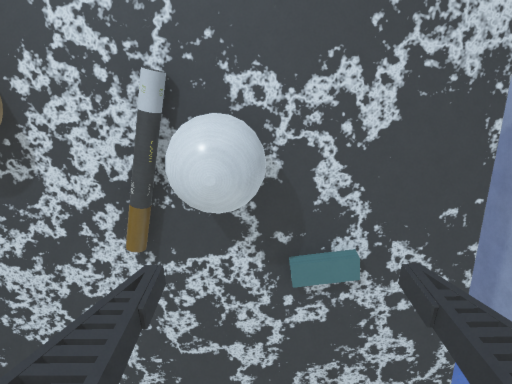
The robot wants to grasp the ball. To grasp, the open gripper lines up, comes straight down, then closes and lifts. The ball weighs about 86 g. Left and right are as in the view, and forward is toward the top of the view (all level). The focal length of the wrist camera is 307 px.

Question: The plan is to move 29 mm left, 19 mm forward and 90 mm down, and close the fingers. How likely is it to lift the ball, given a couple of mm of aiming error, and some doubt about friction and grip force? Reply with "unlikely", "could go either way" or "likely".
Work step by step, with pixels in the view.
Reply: Open fingertips: [155, 161] and [298, 161]
Their height above the table: 39 mm
Way in: clear.
The fingers overlap it by 26 mm from their tips.
Width at the pads: 63 mm
Once gripped, the pads press on it about 10° from head-on.
Weight: about 86 g
Center of mass: [216, 163], 4 mm horizontally from the middle of where it's gripped
The pads can hold that.
Answer: likely
